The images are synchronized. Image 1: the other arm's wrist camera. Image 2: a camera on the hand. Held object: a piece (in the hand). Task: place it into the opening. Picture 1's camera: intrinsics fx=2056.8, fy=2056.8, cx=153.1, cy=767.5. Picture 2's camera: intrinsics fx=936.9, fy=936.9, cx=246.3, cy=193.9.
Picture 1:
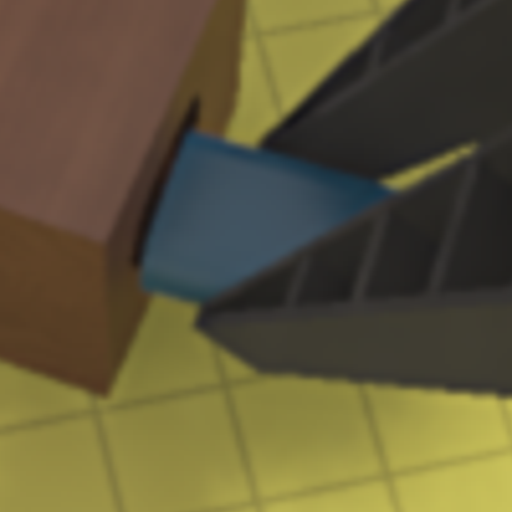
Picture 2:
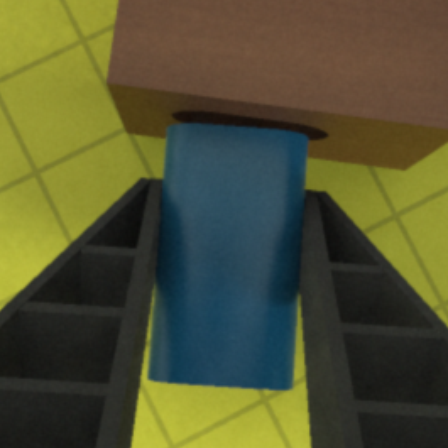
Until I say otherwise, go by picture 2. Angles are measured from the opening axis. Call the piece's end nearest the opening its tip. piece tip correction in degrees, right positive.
3
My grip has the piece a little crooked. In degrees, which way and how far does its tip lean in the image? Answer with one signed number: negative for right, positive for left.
3°
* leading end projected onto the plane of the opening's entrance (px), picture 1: (161, 208)
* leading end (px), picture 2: (237, 133)
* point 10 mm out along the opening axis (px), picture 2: (240, 200)
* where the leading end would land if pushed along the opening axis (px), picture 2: (238, 128)
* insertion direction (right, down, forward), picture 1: [-0.93, -0.35, 0.10]
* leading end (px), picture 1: (167, 210)
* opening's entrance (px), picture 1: (166, 182)
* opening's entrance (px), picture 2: (250, 126)
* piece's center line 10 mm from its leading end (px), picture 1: (254, 235)
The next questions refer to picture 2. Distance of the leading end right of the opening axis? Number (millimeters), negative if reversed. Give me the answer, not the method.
-1.5
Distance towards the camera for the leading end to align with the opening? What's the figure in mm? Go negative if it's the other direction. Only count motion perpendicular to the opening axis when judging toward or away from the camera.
2.8
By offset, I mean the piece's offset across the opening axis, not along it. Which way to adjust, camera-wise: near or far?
Near.
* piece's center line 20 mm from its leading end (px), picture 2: (227, 282)
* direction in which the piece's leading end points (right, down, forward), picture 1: [-0.95, -0.30, 0.09]
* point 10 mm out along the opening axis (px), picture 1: (253, 212)
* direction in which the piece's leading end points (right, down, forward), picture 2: [0.07, -0.99, 0.13]
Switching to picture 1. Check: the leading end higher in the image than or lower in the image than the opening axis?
lower
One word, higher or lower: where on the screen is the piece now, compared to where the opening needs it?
lower
